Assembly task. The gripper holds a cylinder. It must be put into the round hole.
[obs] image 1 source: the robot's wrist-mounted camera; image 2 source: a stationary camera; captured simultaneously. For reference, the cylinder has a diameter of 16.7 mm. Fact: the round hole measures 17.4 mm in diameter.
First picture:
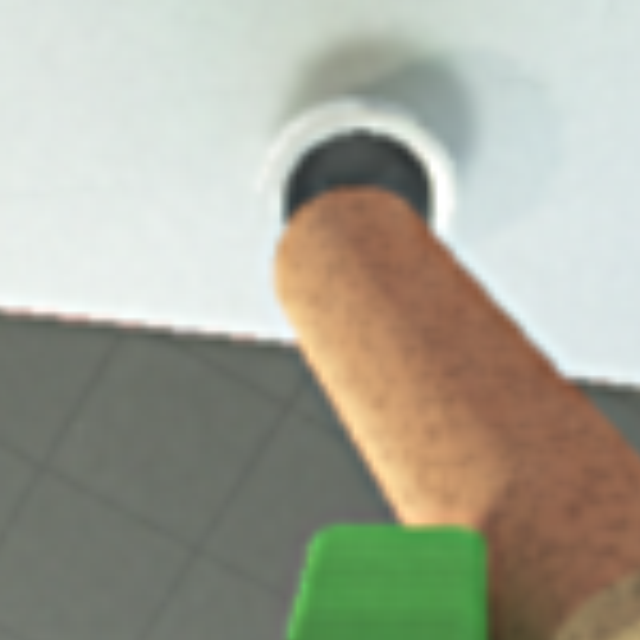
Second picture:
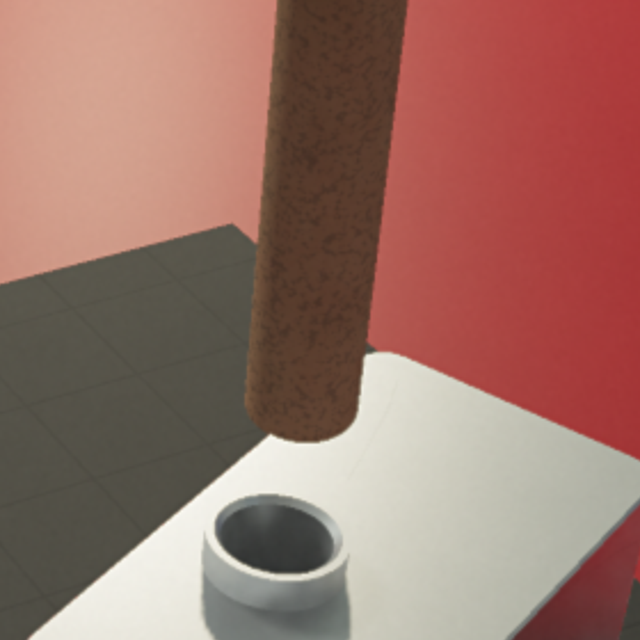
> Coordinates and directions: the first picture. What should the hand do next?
Swing the cylinder's rear end 9 degrees left, pivoting on its tip. Shift the cylinder 1.7 mm right. Then guide it straight in.
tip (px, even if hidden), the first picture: (350, 263)
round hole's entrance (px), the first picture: (360, 208)
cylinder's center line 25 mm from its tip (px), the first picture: (404, 337)
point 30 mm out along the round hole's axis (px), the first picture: (371, 289)
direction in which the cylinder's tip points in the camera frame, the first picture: [-0.32, -0.42, 0.85]
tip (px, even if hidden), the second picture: (300, 412)
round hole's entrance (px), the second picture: (277, 533)
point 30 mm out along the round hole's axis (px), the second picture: (301, 373)
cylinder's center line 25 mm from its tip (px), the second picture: (313, 288)
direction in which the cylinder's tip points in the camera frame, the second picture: [0.03, 0.74, 0.67]
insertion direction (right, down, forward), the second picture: [-0.03, 0.83, 0.55]
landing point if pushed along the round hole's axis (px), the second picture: (283, 528)
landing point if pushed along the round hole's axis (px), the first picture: (344, 206)
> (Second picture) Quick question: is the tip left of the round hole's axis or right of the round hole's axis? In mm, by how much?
0.7 mm right
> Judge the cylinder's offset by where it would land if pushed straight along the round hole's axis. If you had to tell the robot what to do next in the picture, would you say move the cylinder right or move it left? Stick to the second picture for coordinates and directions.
I'd say move it left.
